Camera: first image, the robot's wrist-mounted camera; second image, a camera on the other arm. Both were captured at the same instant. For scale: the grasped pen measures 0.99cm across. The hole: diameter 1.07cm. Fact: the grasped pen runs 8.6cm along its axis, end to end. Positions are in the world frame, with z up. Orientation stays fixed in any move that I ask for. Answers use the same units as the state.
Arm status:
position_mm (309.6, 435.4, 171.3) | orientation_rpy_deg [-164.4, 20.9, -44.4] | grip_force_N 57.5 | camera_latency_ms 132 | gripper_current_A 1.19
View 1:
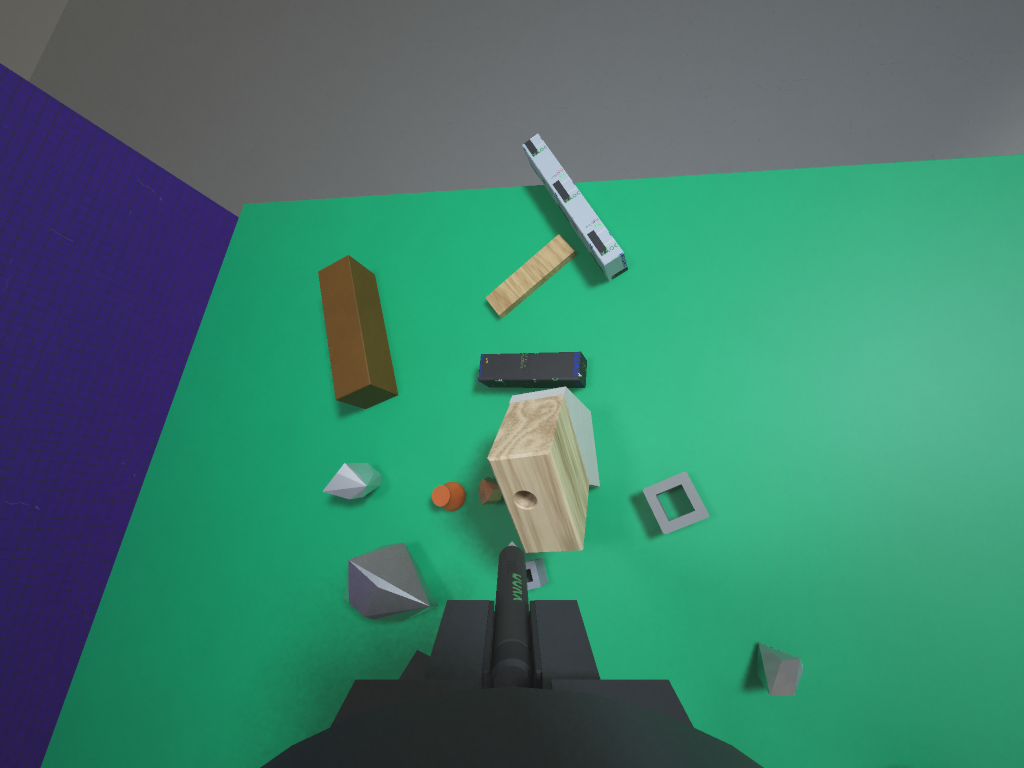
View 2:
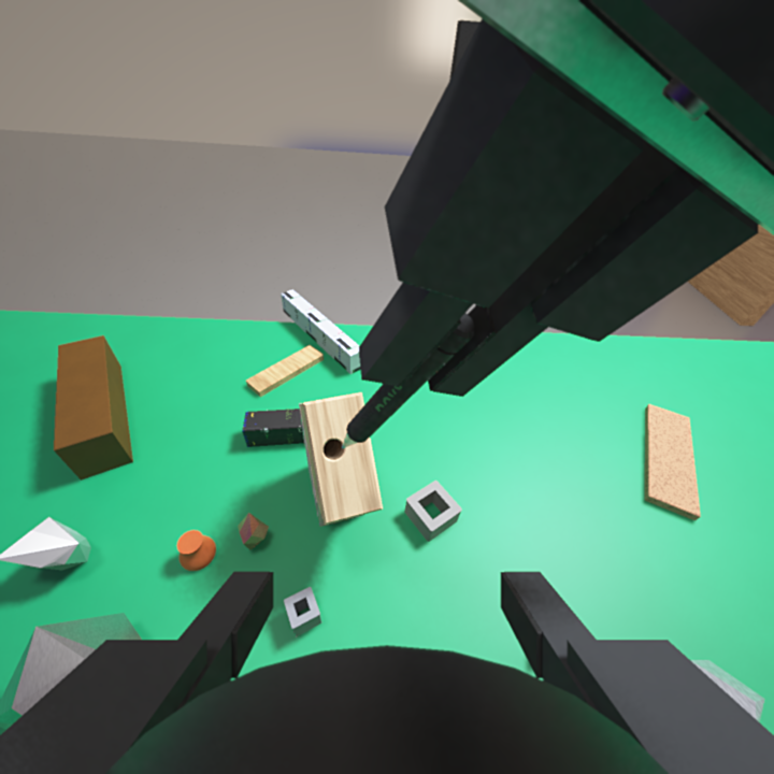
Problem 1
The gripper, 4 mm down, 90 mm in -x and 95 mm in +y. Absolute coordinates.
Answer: (219.6, 530.4, 167.3)
